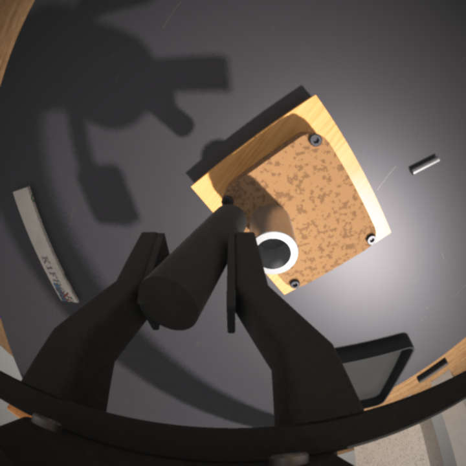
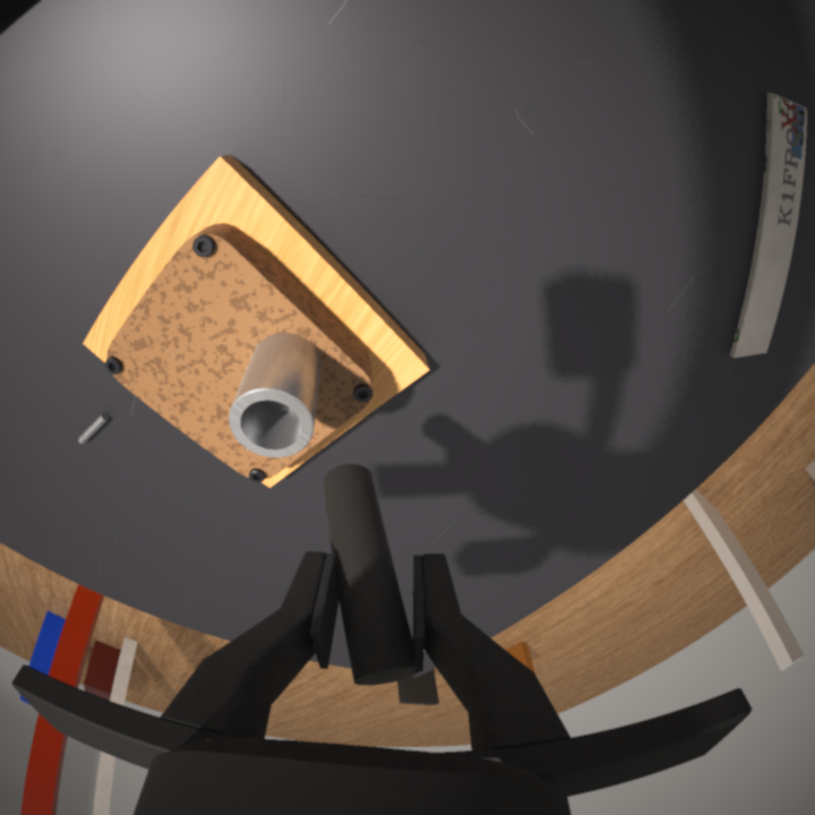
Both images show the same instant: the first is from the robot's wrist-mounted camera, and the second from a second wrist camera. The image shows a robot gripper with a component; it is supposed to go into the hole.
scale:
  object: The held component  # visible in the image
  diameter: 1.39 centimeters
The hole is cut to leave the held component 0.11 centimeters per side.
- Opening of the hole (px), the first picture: (273, 254)
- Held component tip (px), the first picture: (229, 221)
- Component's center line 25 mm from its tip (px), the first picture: (209, 247)
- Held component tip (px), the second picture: (347, 481)
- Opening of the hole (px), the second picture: (270, 426)
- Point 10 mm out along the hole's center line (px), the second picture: (264, 451)
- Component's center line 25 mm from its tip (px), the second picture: (362, 560)
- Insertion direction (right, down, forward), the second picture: [-0.10, -0.58, 0.81]
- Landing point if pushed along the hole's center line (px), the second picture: (347, 470)
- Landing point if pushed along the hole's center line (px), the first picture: (230, 216)

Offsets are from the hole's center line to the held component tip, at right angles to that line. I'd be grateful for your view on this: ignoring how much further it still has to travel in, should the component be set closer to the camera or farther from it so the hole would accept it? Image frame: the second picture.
closer

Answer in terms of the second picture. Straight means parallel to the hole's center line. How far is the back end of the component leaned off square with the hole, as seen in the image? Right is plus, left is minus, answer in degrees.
8.3°

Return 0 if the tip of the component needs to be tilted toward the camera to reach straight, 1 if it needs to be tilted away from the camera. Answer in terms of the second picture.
1

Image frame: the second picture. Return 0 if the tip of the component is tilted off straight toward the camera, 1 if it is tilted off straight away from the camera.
0

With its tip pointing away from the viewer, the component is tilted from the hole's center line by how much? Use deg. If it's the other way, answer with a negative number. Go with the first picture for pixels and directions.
+5.6

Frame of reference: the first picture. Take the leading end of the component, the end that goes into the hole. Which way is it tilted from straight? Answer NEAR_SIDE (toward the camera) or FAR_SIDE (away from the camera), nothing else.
FAR_SIDE
